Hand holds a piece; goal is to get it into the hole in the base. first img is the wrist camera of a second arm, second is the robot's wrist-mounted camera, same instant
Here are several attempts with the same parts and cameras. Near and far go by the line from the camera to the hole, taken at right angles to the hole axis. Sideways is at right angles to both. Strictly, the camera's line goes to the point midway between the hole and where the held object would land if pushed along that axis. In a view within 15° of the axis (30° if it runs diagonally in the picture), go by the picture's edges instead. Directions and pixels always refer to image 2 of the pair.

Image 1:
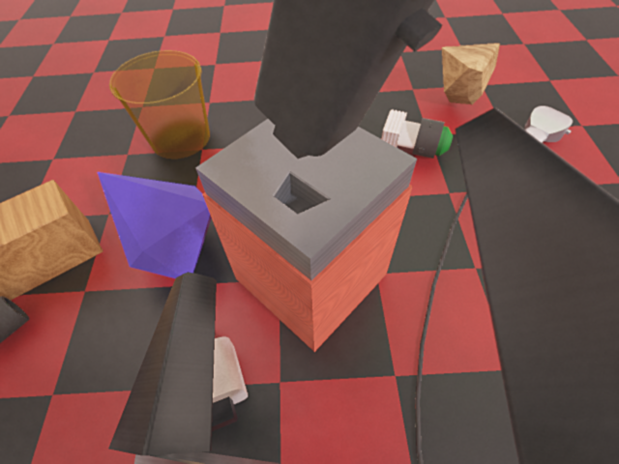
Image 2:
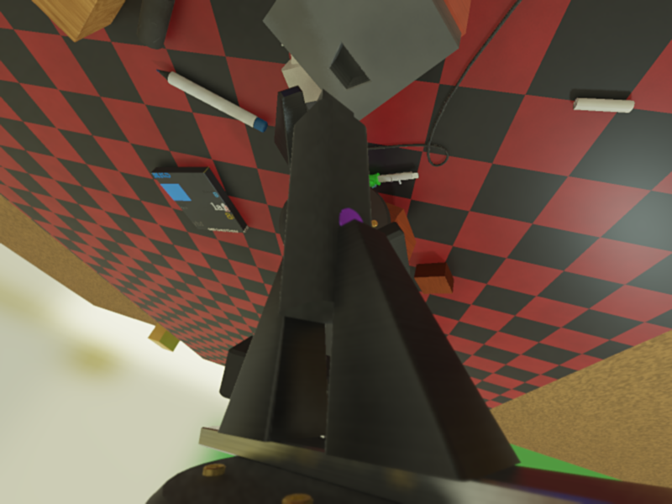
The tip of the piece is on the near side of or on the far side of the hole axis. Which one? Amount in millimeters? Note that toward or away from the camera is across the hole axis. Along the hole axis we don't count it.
2 mm to the far side

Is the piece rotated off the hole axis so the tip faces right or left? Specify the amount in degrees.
20 degrees left

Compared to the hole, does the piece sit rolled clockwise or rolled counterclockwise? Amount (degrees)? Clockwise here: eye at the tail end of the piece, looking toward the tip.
1 degree counterclockwise

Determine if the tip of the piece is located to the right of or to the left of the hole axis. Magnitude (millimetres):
2 mm right
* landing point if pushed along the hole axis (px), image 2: (349, 77)
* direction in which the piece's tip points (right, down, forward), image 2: [0.00, -0.90, 0.43]

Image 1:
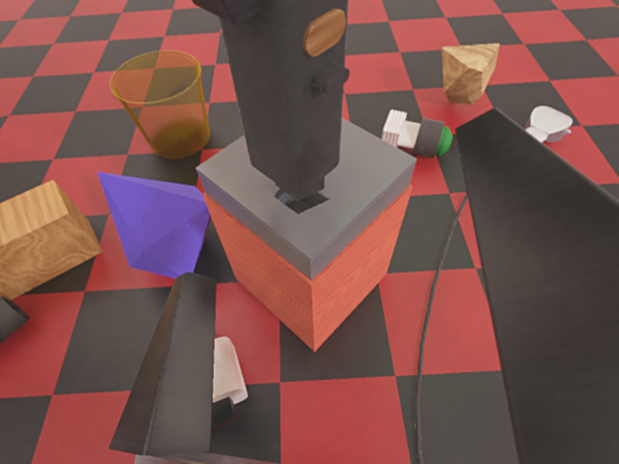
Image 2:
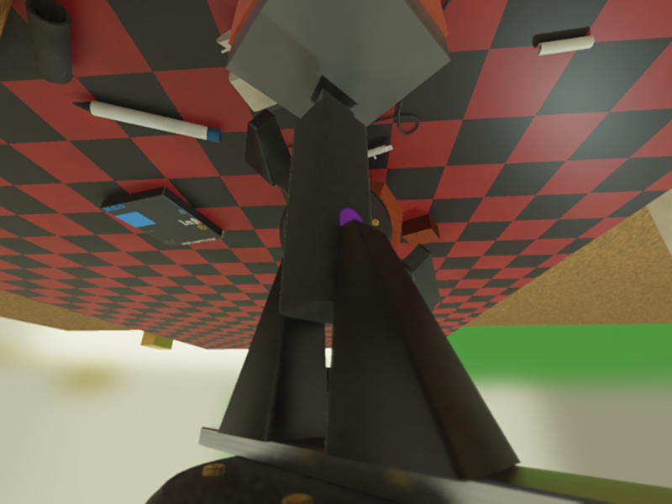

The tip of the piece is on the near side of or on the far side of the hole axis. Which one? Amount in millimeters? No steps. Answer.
0 mm

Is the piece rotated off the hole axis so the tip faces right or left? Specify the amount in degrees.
0 degrees

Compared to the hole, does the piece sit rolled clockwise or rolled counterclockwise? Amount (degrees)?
0 degrees

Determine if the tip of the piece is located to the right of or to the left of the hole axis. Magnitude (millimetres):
0 mm
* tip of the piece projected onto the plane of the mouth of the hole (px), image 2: (330, 100)
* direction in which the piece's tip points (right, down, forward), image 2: [0.00, -0.90, 0.43]

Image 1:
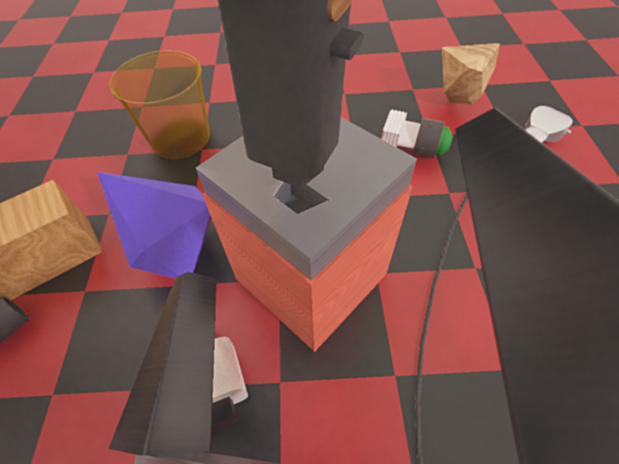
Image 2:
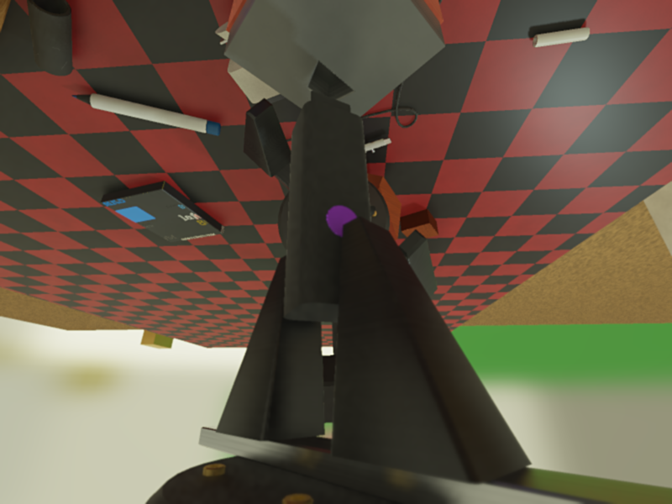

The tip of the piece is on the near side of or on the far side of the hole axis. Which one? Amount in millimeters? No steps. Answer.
1 mm to the far side

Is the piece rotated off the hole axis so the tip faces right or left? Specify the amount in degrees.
2 degrees left

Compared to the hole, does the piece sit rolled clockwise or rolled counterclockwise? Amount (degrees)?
18 degrees counterclockwise

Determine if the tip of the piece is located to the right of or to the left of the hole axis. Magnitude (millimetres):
0 mm
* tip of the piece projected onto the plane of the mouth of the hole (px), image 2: (326, 88)
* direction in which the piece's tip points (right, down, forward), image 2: [-0.03, -0.91, 0.42]

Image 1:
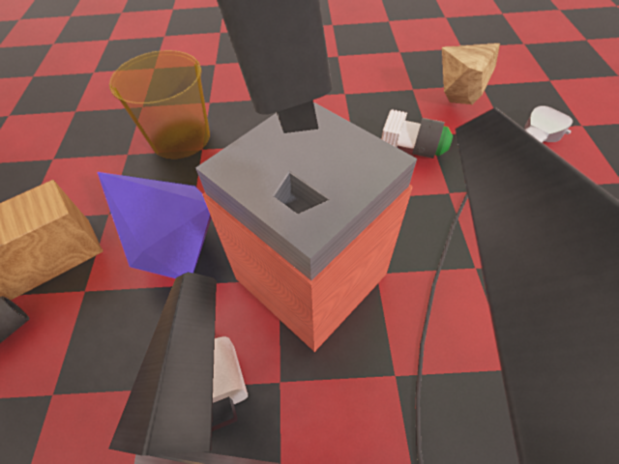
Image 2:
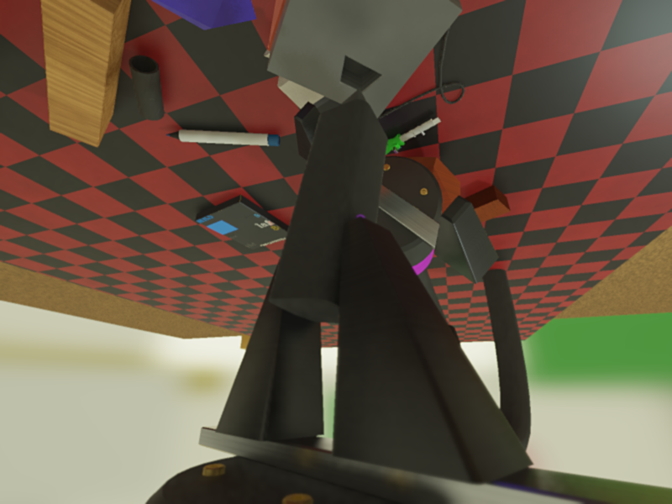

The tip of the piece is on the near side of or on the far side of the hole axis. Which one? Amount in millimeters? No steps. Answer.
6 mm to the near side

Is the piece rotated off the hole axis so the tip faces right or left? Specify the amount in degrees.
9 degrees right

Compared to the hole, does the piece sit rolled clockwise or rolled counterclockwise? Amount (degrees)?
32 degrees clockwise

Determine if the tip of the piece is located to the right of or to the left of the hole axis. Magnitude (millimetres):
0 mm
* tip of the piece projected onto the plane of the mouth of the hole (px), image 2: (356, 64)
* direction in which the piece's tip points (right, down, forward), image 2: [0.17, -0.89, 0.43]

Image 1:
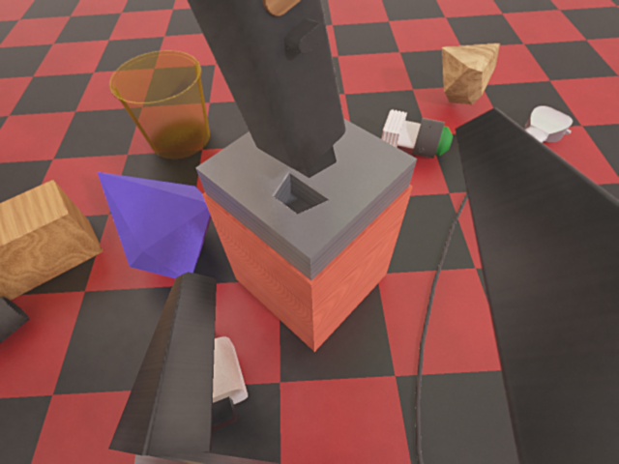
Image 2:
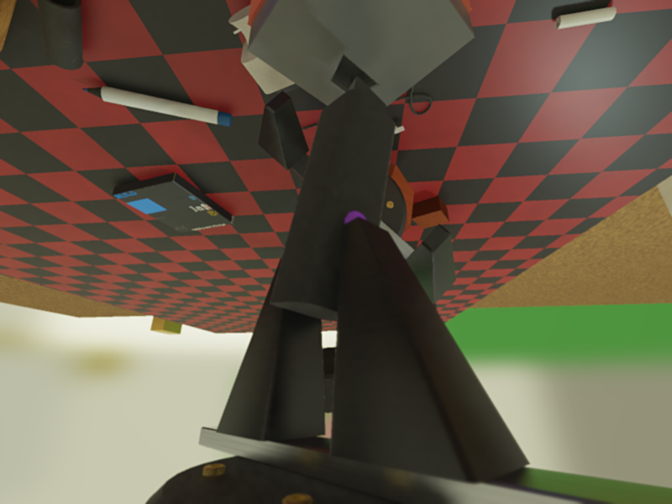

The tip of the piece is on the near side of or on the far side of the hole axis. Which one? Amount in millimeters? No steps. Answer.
3 mm to the near side

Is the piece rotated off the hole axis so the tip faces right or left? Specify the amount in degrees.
12 degrees right

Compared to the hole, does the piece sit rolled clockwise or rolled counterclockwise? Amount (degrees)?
1 degree clockwise

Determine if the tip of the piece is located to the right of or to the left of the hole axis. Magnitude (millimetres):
5 mm right
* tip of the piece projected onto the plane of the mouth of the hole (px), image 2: (361, 73)
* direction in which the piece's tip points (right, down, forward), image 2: [0.19, -0.92, 0.34]
